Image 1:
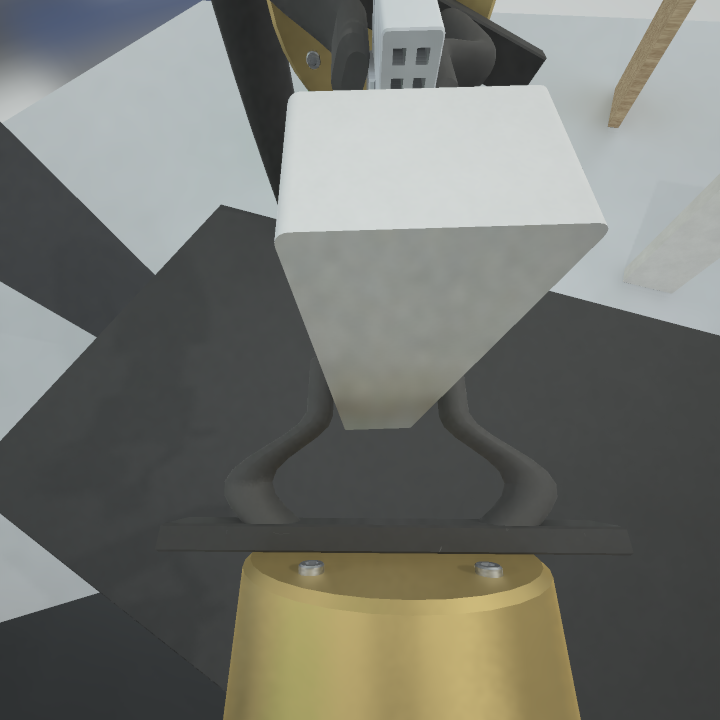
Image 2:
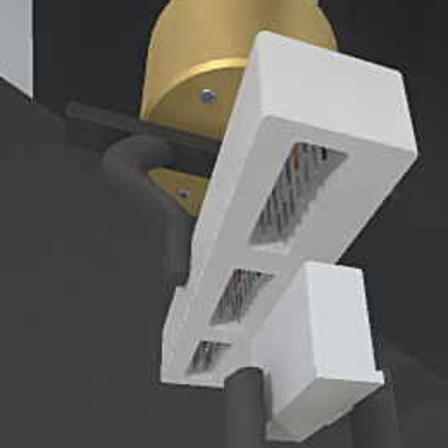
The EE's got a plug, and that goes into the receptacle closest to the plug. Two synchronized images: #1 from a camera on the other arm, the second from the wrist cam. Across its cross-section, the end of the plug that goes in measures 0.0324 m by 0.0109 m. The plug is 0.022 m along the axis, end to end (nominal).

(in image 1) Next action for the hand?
It's lined up and straight, so guide it straight in.
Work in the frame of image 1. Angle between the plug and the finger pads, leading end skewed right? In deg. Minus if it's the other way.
0
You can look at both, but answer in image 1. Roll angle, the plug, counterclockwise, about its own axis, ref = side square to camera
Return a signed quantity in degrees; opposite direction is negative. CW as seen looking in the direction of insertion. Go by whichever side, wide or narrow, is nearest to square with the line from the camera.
15
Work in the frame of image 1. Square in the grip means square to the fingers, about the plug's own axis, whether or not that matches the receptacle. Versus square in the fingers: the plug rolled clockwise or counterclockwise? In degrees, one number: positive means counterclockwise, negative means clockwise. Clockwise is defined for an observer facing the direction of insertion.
-20
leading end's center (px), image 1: [402, 133]
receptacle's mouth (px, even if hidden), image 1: [413, 223]
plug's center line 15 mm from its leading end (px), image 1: [396, 91]
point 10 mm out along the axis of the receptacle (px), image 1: [408, 184]
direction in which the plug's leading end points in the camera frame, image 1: [0.03, 0.93, -0.36]
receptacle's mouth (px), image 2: [291, 206]
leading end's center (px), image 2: [299, 310]
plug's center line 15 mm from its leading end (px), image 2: [304, 381]
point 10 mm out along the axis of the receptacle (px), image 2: [294, 243]
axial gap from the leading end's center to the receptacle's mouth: 25.9 mm
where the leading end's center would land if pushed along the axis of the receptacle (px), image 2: [291, 206]
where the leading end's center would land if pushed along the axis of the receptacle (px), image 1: [413, 224]
